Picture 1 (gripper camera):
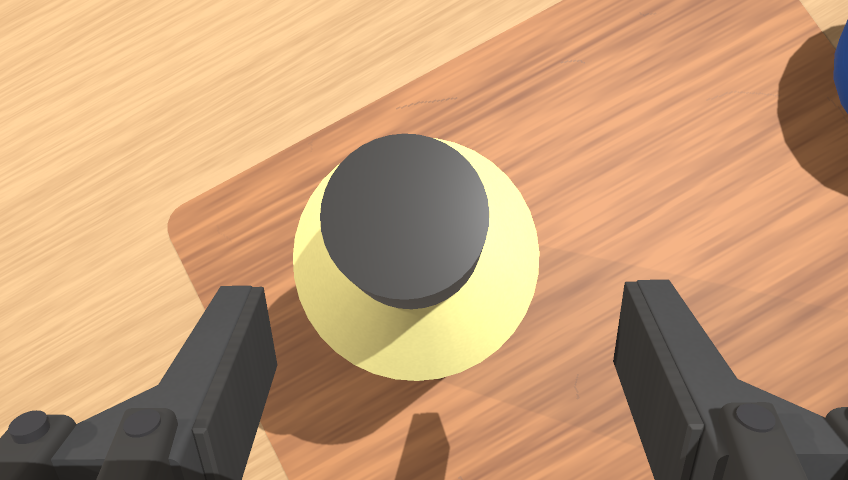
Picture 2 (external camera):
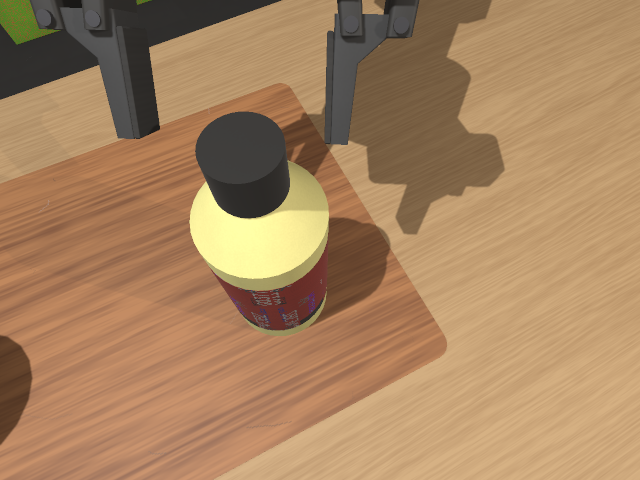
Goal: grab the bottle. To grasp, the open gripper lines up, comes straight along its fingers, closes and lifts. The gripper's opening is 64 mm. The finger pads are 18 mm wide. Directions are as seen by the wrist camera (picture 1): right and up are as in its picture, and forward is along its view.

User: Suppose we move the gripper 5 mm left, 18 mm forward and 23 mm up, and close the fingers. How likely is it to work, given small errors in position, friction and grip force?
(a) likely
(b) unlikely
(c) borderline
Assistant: a

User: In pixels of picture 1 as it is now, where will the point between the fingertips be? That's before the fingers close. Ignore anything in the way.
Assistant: (418, 205)

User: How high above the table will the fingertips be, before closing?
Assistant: 113 mm
